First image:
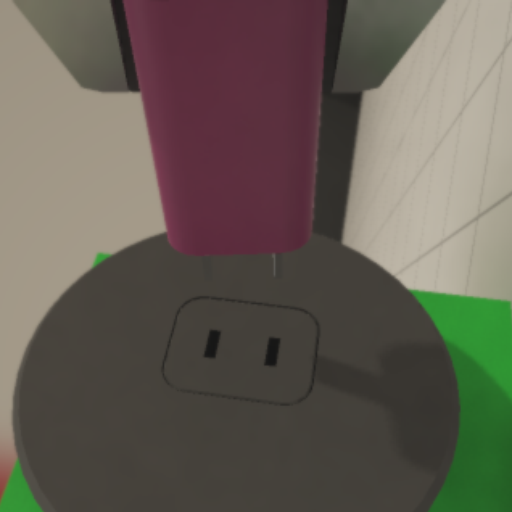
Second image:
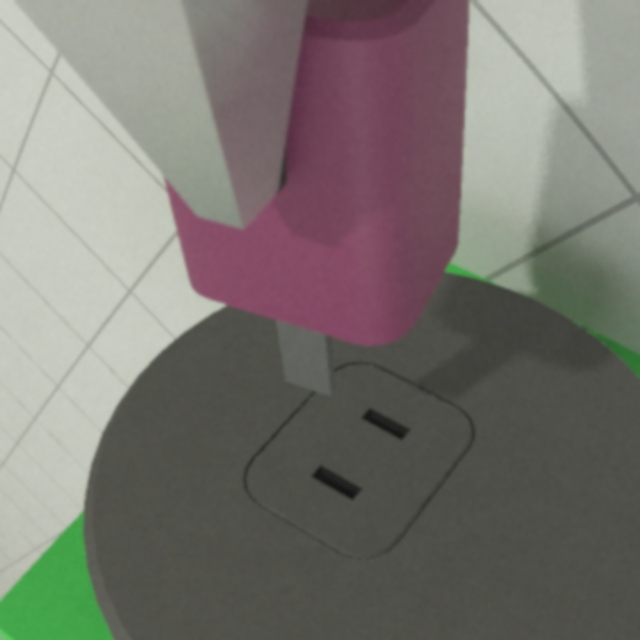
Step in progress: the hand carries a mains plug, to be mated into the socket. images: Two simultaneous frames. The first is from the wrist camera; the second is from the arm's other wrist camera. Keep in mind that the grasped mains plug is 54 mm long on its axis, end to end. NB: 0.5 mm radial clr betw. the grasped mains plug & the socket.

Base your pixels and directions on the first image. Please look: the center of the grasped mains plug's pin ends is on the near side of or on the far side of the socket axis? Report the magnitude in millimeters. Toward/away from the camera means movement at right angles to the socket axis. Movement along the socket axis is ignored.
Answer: 4 mm to the far side
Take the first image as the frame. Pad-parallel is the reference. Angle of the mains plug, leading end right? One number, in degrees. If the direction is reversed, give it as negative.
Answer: 3
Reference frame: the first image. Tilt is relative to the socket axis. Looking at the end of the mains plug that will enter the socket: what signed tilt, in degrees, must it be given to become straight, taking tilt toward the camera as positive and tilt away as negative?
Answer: -2°
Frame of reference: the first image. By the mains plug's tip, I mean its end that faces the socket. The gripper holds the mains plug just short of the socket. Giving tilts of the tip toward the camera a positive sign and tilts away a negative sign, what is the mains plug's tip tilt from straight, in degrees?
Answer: +2°
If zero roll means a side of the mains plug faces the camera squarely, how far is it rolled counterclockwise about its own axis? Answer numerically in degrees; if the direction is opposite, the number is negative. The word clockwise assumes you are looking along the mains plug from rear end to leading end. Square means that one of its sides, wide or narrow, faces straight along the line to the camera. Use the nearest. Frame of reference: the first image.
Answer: -2
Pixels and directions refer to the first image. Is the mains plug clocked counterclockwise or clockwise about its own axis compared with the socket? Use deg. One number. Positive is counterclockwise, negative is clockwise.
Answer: 9
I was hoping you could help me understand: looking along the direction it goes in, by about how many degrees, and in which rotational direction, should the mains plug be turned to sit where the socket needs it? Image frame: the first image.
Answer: 9° clockwise
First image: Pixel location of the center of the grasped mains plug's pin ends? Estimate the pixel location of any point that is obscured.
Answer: x=243, y=268
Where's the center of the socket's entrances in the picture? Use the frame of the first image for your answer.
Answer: x=242, y=347
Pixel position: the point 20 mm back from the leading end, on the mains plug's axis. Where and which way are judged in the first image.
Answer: x=238, y=178
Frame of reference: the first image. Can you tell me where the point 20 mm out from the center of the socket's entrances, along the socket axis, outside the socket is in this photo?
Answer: x=241, y=283
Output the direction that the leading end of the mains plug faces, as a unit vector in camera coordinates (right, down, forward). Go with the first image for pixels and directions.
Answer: [0.05, 0.55, 0.83]
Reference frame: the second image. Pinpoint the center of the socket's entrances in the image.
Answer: x=361, y=452
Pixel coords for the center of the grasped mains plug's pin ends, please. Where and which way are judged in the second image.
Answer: x=332, y=351
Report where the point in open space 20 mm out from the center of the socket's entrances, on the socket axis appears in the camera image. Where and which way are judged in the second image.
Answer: x=363, y=359
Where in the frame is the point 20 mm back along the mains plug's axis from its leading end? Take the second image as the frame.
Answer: x=322, y=234
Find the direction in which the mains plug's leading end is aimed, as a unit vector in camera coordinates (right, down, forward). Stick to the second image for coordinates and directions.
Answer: [0.06, 0.50, 0.87]
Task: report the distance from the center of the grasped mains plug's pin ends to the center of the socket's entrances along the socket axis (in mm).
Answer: 19
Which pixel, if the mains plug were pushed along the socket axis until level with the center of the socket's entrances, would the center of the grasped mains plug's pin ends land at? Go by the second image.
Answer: x=334, y=440
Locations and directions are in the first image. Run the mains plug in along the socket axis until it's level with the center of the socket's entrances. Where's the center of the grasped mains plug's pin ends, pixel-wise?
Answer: x=243, y=330
